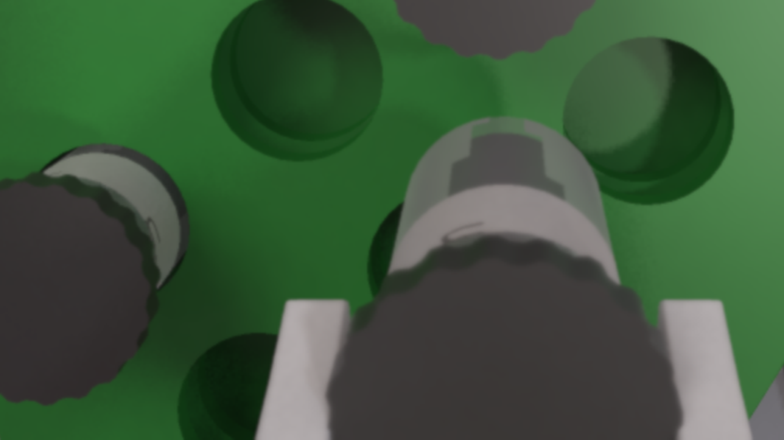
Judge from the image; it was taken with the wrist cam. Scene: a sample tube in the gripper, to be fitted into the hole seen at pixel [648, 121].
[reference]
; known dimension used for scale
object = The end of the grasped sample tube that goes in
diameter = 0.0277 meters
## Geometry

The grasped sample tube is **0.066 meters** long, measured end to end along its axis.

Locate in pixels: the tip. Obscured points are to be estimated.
(503, 209)
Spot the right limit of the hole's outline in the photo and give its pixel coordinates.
(734, 121)
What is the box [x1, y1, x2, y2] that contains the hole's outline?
[562, 36, 734, 205]
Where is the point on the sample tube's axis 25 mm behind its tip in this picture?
(503, 274)
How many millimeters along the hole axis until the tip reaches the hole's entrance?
Unclear when looking along the axis: roughly 29 to 55 mm. A side view would help.
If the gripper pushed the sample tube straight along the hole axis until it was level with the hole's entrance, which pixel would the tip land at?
(505, 139)
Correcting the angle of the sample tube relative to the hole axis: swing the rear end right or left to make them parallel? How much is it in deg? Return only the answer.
0°
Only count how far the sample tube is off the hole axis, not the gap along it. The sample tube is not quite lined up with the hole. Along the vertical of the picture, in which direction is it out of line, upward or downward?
Downward
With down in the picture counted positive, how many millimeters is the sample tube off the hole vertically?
3.2 mm
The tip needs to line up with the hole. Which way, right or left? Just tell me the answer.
right
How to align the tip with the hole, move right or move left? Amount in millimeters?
24.8 mm right
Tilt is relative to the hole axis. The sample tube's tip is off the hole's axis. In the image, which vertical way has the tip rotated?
Up
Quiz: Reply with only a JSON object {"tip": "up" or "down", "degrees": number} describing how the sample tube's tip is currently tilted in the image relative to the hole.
{"tip": "up", "degrees": 3}
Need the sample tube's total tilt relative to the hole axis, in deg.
3
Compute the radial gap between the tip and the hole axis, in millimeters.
25.0
